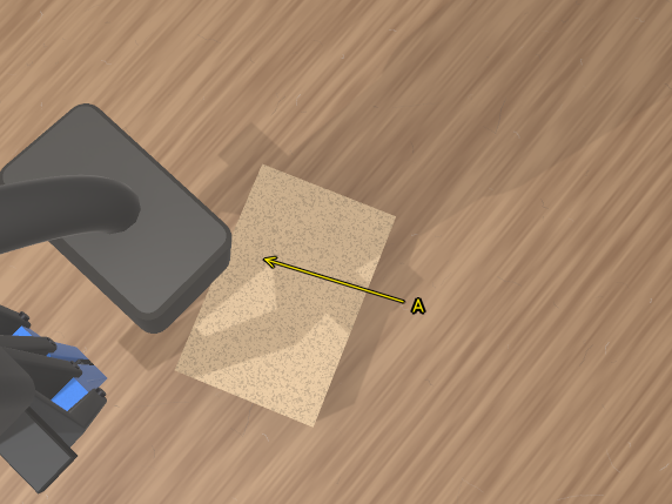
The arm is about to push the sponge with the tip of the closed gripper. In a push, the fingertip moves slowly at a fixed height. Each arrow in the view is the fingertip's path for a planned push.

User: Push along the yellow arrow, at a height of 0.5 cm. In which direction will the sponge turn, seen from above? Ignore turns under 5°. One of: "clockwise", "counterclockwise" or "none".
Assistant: counterclockwise
